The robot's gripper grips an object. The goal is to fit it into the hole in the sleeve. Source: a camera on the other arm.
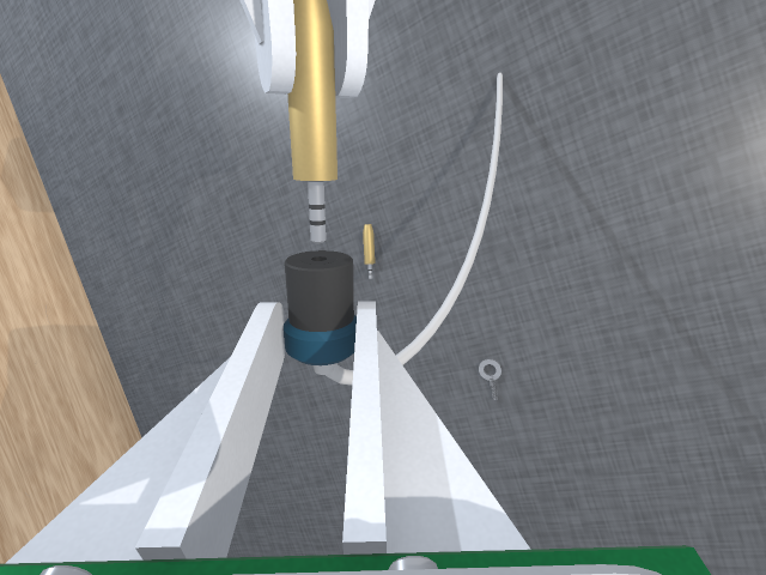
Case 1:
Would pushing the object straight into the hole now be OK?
Yes. It's lined up and straight, so guide it straight in.
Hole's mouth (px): (319, 259)
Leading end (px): (318, 242)
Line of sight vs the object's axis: 76°
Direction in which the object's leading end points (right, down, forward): [-0.02, 0.93, 0.36]
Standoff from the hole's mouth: 4.0 mm
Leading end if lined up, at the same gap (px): (318, 242)
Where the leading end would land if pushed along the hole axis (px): (319, 259)
